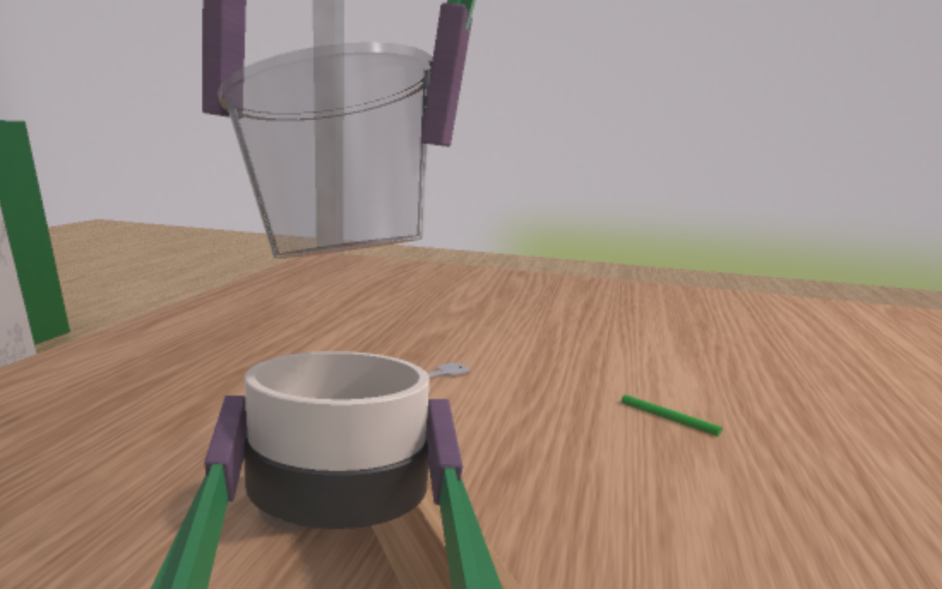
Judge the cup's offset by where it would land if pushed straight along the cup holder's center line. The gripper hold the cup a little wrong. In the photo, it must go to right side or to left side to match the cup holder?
Left side
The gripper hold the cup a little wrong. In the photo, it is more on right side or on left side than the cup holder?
Right side
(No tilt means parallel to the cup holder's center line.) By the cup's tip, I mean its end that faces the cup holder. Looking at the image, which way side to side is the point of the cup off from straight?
Right
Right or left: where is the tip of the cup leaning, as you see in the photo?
right
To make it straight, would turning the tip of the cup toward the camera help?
No
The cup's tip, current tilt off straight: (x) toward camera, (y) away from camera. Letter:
x
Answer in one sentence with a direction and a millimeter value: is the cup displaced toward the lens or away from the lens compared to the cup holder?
It is displaced 17.4 mm away from the lens.
